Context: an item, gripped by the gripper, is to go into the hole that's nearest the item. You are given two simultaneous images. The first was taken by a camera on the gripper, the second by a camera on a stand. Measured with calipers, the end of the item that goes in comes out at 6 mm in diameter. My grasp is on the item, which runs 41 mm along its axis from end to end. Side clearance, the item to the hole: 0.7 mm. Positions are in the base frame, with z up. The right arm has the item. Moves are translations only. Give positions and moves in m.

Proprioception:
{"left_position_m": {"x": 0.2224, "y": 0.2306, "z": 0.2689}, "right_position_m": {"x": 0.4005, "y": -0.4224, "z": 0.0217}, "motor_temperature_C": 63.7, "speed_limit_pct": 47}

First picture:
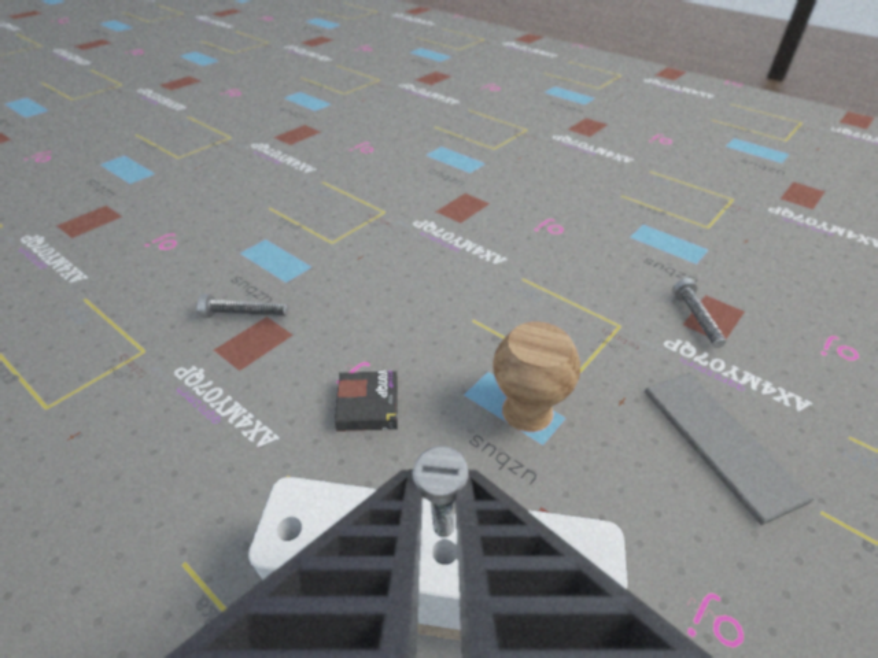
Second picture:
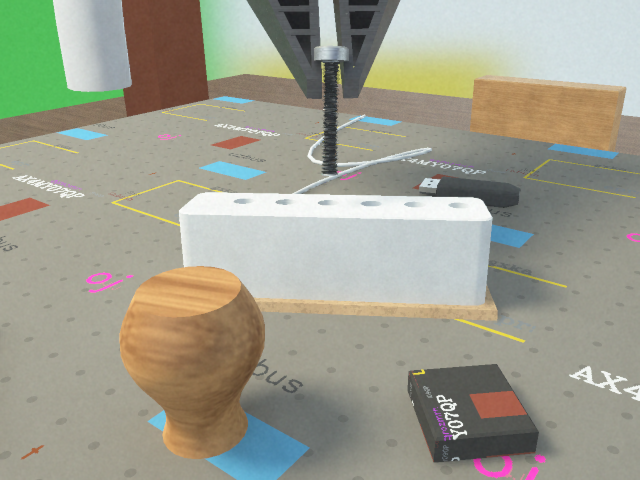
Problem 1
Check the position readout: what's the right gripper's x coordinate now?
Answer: 0.4005 m
